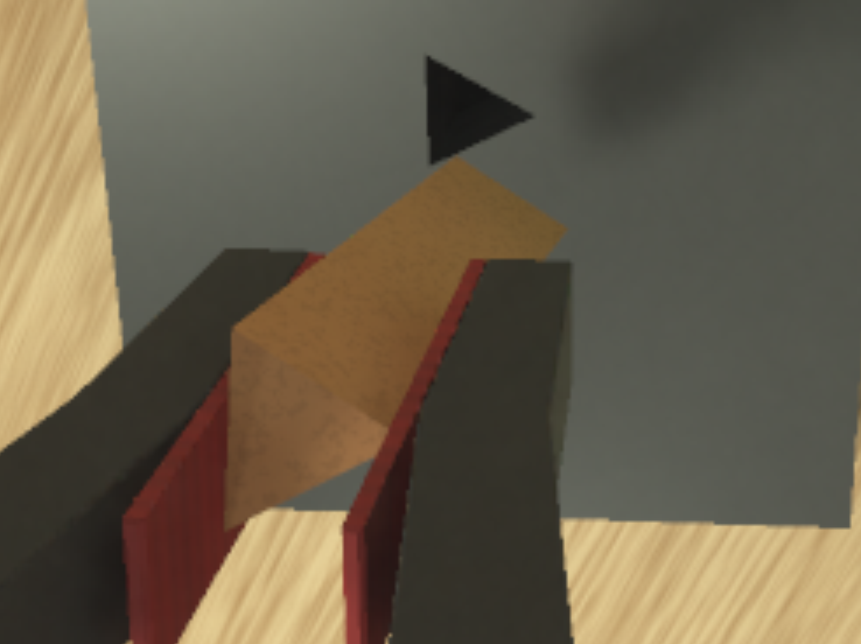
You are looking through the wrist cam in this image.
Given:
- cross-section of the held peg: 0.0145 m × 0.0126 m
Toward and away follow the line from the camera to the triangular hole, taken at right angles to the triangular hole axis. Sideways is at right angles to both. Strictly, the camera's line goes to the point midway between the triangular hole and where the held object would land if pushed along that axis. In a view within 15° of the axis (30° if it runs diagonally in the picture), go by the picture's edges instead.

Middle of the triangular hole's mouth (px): (463, 112)
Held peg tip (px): (491, 224)
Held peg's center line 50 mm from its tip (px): (319, 400)
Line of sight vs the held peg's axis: 20°
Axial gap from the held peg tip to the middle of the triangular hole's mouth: 19.2 mm
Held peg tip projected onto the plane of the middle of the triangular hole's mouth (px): (526, 140)
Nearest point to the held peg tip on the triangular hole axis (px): (420, 194)

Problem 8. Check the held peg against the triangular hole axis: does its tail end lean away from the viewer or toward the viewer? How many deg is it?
Toward, 14°

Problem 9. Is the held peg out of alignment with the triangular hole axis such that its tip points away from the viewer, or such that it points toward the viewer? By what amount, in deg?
Away, 14°

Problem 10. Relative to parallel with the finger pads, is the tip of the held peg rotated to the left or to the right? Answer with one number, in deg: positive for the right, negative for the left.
2

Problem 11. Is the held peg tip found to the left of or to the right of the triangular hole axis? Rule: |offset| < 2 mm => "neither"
Right

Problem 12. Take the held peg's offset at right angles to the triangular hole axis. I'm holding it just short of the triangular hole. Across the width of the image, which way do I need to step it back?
To the left.

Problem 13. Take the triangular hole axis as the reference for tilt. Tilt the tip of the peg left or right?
Left
